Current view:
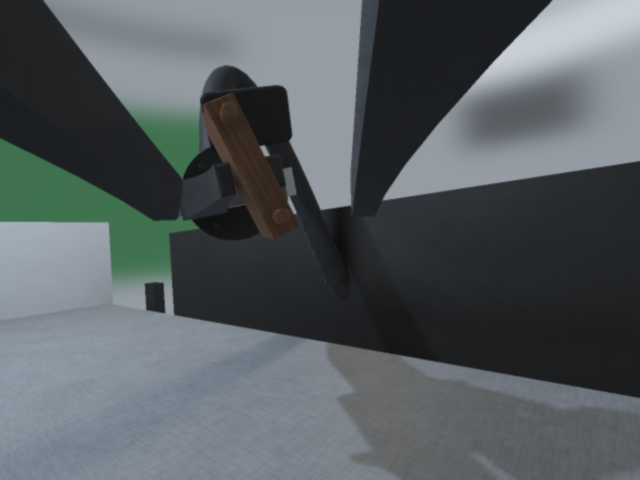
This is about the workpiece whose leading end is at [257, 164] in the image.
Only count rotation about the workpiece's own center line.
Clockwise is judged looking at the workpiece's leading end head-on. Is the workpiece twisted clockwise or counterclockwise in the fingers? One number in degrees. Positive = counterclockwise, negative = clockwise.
15.5
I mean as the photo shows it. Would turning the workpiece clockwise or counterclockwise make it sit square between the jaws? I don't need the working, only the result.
clockwise
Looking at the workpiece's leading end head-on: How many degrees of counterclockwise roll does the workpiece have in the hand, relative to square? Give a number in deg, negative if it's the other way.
15.5
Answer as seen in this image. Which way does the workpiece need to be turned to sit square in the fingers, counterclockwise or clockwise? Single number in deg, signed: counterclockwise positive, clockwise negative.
-15.5
